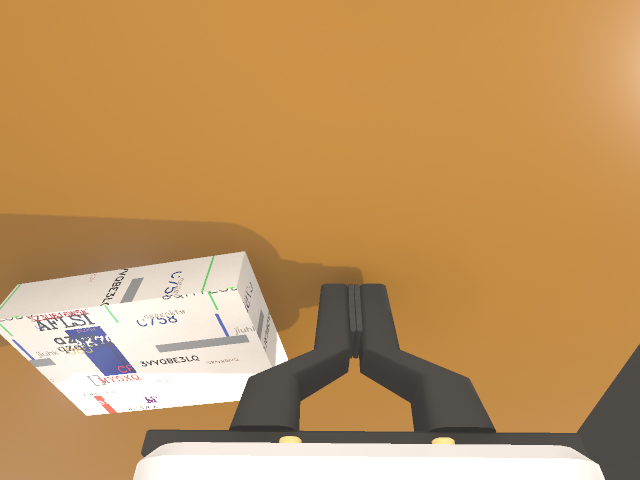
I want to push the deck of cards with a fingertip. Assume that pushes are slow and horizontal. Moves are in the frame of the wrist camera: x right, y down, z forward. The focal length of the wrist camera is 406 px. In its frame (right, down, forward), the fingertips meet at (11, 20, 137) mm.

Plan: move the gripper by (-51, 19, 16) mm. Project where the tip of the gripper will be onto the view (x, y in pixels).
(213, 344)

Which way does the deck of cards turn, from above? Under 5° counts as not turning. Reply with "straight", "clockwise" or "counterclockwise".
clockwise
